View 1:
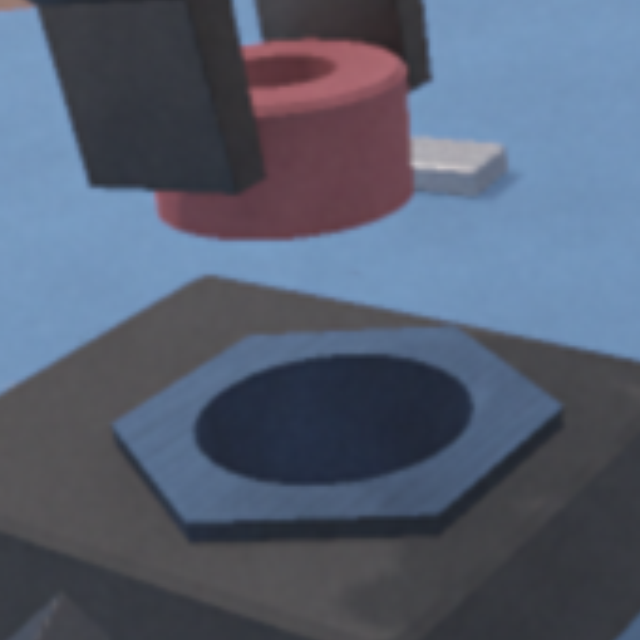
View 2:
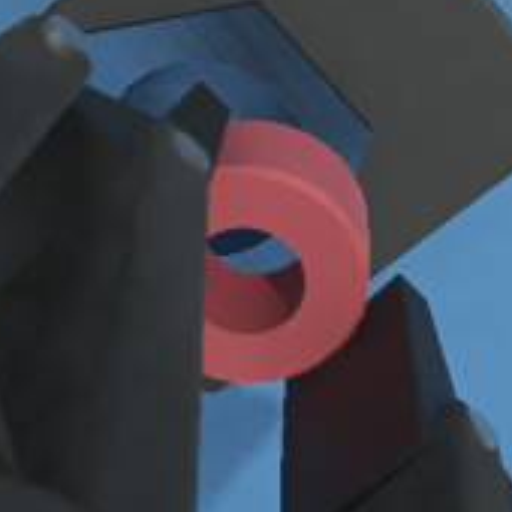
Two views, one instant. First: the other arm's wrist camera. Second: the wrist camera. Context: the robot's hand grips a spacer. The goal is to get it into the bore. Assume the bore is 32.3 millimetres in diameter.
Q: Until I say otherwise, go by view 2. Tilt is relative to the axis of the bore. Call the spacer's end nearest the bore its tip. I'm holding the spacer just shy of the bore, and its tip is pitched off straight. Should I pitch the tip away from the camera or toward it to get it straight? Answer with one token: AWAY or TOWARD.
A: AWAY
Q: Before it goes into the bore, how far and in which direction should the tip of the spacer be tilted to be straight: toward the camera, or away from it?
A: 2° away from the camera
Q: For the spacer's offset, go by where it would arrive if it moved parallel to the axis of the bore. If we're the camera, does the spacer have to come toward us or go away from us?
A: away from us
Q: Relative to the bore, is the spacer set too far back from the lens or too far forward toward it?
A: Too far forward toward the lens, 4 mm.
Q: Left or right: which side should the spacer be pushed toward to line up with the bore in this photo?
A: left
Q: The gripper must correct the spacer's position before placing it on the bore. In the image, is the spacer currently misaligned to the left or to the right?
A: To the right
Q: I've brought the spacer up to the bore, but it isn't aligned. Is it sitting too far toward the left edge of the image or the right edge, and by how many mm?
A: The right edge, 10 mm
